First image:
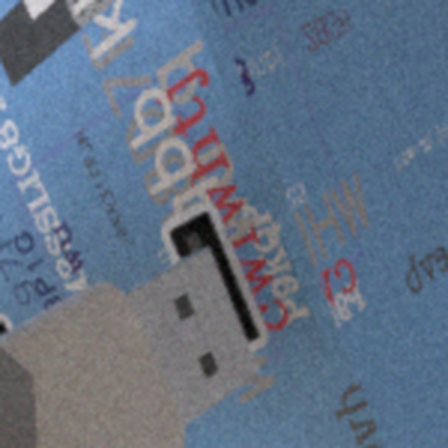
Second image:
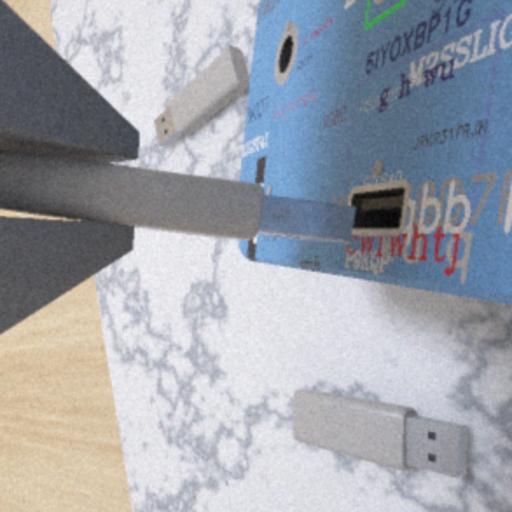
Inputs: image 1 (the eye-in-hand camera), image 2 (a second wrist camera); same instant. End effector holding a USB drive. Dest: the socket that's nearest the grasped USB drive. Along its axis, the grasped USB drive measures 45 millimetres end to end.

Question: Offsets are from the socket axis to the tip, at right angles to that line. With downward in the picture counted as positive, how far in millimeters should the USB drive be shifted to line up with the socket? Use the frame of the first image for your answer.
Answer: -2.7 mm
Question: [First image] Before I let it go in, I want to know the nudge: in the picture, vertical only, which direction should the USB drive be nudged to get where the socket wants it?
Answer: Up
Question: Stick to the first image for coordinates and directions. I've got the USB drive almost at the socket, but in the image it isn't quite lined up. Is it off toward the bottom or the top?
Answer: bottom
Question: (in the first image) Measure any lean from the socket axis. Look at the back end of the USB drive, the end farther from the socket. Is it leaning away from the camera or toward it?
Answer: Away
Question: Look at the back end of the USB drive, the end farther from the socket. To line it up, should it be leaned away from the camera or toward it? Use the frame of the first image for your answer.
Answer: Toward it
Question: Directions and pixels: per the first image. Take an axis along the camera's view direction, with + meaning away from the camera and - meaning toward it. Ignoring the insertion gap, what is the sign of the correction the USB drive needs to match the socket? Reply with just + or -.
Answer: +
